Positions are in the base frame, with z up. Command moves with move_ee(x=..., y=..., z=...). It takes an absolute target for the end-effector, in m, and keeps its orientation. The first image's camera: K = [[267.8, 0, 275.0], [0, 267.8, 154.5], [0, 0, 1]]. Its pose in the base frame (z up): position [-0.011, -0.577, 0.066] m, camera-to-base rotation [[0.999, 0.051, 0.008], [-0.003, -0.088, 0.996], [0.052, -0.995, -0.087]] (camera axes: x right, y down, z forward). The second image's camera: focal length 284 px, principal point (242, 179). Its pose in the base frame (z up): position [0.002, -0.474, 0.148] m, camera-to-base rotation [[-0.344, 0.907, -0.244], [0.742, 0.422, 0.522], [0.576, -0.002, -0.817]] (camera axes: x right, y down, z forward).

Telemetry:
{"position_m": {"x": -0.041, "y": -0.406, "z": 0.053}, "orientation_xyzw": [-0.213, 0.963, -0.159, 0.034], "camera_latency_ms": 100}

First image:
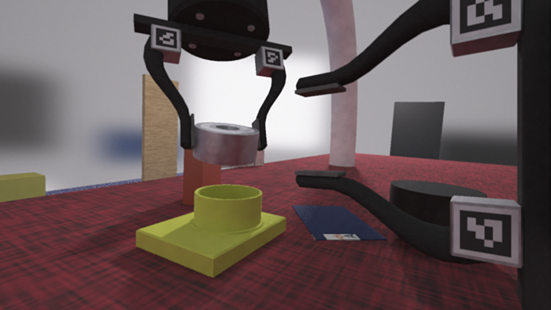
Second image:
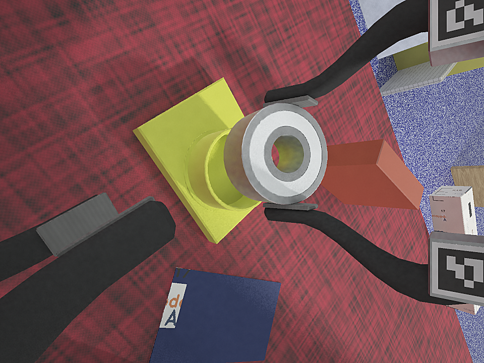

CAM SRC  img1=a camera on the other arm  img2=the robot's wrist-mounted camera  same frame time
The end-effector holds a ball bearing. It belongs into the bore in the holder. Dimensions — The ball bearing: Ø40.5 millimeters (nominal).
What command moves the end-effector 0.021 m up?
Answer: move_ee(x=-0.041, y=-0.406, z=0.074)
